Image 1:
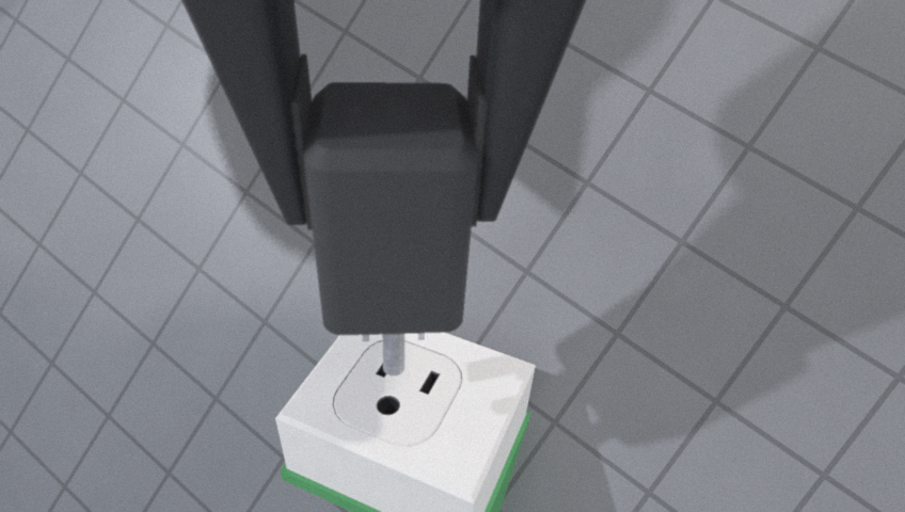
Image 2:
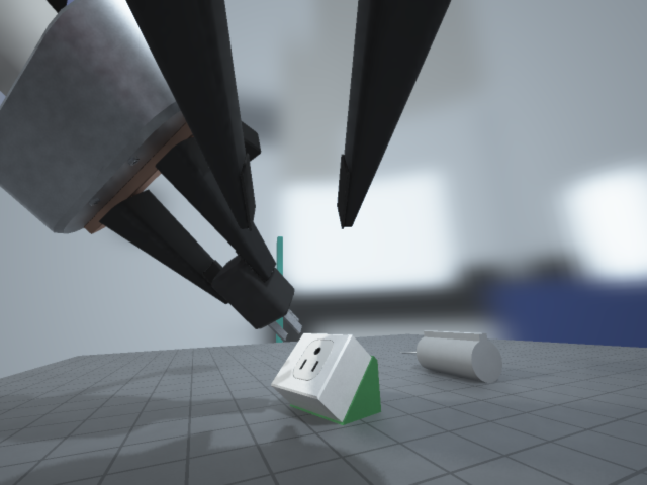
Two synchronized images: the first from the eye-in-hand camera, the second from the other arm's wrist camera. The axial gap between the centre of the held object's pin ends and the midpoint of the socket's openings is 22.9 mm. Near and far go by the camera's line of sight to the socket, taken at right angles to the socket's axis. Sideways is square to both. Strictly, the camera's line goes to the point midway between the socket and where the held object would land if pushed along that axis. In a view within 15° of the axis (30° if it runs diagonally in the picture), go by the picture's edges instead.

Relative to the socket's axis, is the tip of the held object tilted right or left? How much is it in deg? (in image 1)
Left, 0.5°

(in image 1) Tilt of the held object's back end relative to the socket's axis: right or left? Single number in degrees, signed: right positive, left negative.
0.5

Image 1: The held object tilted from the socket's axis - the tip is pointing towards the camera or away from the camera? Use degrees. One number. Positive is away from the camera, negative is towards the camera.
0.3

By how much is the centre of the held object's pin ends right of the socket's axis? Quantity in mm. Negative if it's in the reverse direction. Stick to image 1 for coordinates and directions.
-1

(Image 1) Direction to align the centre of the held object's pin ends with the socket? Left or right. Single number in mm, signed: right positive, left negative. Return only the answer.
1

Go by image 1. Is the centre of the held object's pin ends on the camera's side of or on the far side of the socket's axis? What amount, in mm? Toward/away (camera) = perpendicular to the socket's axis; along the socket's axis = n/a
Camera's side, 6 mm

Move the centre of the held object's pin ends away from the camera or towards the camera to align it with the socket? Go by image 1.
Away

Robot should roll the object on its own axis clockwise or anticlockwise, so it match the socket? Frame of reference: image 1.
clockwise

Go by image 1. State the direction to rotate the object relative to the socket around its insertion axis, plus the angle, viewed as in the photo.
clockwise, 28.4°
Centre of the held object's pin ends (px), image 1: (393, 348)
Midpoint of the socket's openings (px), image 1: (399, 388)
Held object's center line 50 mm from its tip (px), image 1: (391, 164)
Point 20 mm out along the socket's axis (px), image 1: (398, 336)
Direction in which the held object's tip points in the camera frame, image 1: [-0.05, 0.75, 0.66]
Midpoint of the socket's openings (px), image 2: (313, 358)
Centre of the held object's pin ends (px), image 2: (294, 328)
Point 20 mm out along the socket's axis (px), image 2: (294, 339)
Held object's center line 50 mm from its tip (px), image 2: (243, 274)
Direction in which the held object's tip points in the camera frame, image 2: [0.60, 0.74, 0.29]
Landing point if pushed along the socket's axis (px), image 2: (315, 350)
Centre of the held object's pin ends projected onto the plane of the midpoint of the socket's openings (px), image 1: (395, 408)

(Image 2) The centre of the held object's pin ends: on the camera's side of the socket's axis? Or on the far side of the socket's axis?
Far side

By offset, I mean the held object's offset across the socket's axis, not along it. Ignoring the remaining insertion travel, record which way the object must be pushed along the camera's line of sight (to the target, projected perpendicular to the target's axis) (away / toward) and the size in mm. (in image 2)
Toward, 4 mm
